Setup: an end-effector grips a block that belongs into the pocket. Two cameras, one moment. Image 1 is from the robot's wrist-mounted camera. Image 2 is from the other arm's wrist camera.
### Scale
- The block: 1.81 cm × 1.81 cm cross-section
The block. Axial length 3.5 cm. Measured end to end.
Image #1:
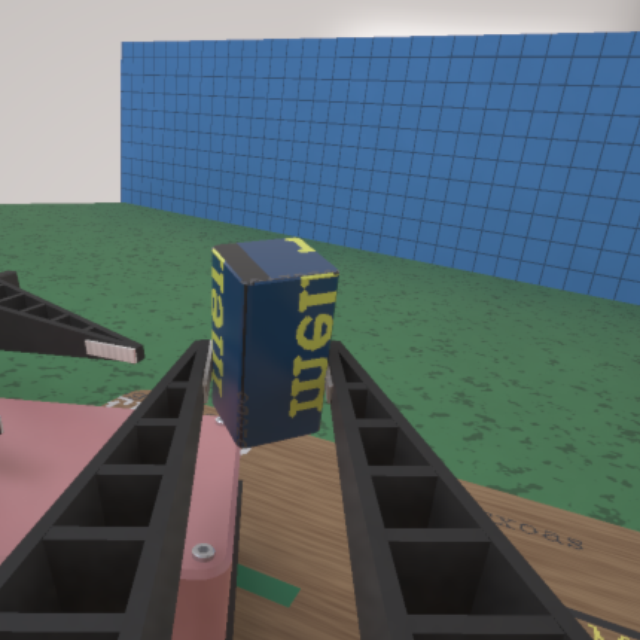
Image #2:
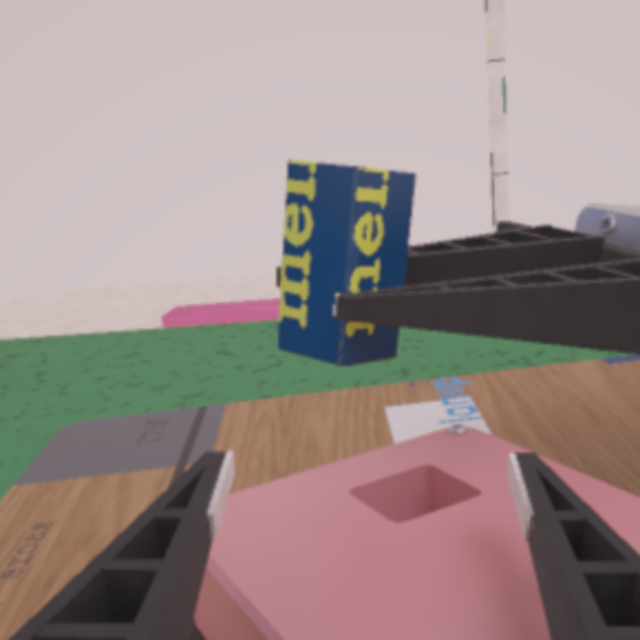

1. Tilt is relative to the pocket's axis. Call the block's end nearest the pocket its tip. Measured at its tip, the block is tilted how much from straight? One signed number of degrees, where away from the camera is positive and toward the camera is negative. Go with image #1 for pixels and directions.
+12°

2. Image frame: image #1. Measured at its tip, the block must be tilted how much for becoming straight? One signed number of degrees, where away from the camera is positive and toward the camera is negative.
-12°

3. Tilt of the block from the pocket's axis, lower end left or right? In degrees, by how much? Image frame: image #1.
Right, 3°

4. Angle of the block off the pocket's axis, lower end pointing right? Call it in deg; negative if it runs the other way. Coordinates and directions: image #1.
3
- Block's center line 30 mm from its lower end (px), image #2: (350, 192)
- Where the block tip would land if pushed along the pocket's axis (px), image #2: (349, 446)
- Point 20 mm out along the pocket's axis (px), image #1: (128, 400)
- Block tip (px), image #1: (264, 415)
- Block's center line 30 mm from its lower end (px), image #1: (272, 282)

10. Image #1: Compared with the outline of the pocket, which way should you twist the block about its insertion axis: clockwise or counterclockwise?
Twist it clockwise.
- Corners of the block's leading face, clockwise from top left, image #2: (273, 348), (331, 340), (400, 357), (344, 367)
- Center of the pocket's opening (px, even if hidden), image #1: (127, 483)
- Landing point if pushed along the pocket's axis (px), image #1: (256, 497)

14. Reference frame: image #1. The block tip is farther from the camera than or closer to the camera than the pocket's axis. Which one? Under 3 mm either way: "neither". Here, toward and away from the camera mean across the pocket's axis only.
Closer

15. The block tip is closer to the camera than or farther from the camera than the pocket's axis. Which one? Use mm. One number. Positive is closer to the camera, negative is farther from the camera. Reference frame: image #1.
4.3

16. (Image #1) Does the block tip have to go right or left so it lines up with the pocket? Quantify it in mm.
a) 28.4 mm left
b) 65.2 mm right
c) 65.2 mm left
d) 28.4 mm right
a

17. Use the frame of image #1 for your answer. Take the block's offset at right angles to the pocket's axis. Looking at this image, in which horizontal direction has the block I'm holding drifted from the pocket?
To the right.
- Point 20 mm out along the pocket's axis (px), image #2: (404, 385)

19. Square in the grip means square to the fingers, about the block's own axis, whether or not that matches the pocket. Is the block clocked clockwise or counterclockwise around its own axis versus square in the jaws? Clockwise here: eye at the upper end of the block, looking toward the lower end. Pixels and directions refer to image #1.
Counterclockwise
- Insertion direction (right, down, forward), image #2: [0.10, 0.89, 0.44]
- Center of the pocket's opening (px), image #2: (413, 491)
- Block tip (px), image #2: (337, 353)
